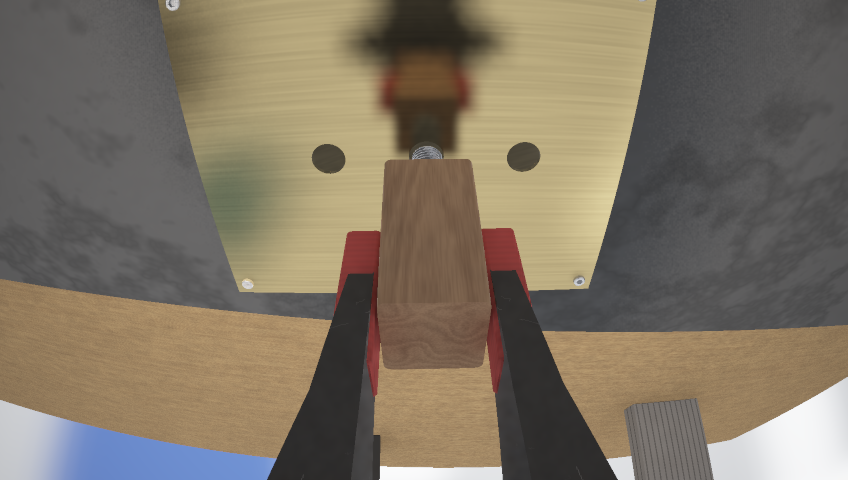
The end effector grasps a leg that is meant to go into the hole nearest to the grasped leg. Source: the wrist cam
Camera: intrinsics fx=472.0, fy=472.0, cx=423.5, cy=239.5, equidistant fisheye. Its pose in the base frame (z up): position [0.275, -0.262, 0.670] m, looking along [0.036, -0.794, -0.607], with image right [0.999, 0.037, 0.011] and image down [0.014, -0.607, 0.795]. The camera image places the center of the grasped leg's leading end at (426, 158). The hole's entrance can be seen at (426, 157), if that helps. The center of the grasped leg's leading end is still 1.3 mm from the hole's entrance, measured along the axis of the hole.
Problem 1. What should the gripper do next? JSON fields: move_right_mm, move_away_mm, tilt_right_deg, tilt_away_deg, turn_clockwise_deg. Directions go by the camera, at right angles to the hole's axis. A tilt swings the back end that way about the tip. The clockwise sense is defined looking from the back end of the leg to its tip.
{"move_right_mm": -0.2, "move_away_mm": 0.1, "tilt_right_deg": 0, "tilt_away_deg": 0, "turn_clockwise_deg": 0}

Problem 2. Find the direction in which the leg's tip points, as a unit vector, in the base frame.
[0.00, -0.22, -0.98]

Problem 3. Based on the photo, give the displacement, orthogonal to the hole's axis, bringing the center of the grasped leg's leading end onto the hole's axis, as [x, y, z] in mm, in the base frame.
[-0.2, -0.1, 0.0]

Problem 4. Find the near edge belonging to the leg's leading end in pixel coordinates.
(426, 145)

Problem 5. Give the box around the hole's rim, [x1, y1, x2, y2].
[408, 141, 443, 171]

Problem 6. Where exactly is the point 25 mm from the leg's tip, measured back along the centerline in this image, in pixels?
(428, 204)

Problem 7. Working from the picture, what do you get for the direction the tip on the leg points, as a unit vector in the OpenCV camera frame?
[-0.01, -0.64, 0.77]

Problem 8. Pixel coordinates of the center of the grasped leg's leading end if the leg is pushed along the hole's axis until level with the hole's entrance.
(426, 156)
